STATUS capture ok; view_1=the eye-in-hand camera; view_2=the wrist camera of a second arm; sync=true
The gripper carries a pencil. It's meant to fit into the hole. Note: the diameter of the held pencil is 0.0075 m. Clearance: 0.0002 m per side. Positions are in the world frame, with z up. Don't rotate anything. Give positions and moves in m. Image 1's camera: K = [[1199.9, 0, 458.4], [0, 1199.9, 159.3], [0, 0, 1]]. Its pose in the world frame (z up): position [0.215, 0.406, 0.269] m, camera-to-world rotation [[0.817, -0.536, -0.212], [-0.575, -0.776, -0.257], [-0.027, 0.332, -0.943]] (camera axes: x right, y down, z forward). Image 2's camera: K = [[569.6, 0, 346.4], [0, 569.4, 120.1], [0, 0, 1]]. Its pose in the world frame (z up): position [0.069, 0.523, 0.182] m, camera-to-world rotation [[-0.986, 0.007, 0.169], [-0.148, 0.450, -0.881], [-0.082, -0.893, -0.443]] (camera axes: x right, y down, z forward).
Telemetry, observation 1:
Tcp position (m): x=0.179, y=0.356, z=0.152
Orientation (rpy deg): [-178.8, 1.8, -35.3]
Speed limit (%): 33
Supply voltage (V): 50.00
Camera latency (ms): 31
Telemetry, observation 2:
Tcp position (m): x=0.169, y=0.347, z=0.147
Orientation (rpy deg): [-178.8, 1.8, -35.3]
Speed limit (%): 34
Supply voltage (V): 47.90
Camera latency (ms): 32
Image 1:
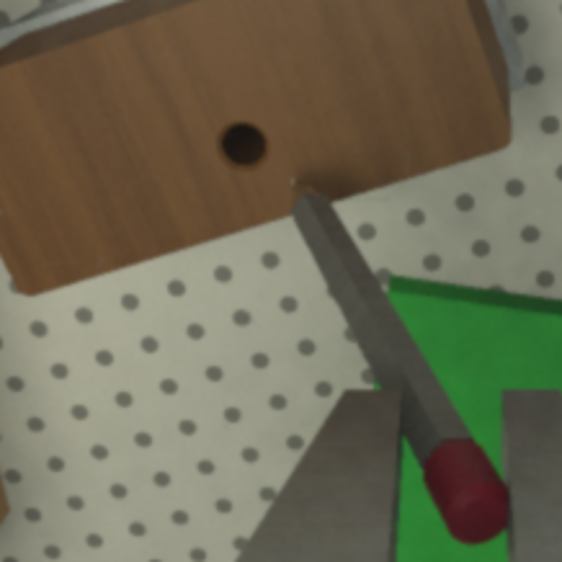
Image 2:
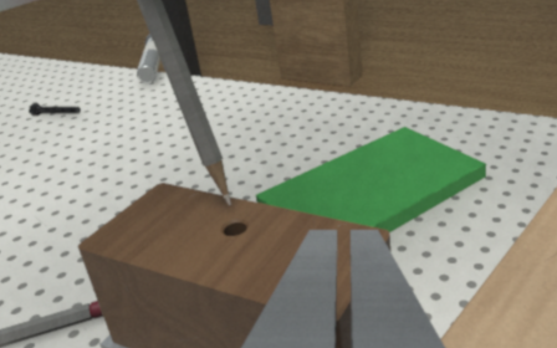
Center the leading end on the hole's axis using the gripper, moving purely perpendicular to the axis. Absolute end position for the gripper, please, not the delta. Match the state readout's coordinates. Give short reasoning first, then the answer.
Now at x=0.169, y=0.347, z=0.147
Move by x=-0.005, y=0.010, z=0.000
x: 0.169 - 0.005 = 0.164
y: 0.347 + 0.010 = 0.357
z: 0.147 + 0.000 = 0.147
So: x=0.164, y=0.357, z=0.147
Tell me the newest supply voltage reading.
47.90 V
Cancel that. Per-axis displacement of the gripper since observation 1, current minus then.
x=-0.010, y=-0.009, z=-0.005
